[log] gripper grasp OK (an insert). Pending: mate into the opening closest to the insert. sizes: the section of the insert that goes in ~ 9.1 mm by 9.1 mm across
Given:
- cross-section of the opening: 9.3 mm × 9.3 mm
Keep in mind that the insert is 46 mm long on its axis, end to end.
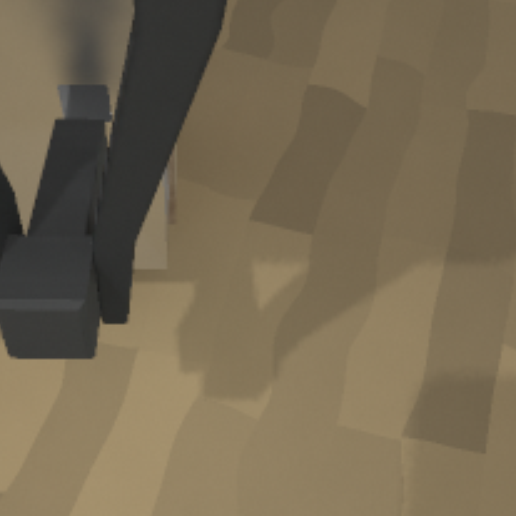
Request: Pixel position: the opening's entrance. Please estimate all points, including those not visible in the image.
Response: [85, 103]

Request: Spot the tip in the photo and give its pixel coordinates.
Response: [82, 140]

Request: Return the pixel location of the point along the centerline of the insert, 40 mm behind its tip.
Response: [51, 300]

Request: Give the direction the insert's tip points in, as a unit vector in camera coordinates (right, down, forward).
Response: [0.01, -0.74, 0.67]

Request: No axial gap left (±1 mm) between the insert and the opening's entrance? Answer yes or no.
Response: no

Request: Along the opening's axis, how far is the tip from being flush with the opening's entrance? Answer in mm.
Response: 7.9 mm

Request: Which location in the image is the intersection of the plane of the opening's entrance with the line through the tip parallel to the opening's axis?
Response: [85, 109]

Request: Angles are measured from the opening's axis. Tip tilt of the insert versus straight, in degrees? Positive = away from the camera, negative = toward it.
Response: +11°

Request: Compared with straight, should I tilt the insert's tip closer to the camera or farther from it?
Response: Closer to the camera.

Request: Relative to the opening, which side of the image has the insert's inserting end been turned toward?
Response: Right

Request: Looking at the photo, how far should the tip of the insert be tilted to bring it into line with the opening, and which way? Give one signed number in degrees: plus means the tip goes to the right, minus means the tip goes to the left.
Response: -3°

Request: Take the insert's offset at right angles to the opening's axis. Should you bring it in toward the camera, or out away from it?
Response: In toward the camera

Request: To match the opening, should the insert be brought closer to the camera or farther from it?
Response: Closer
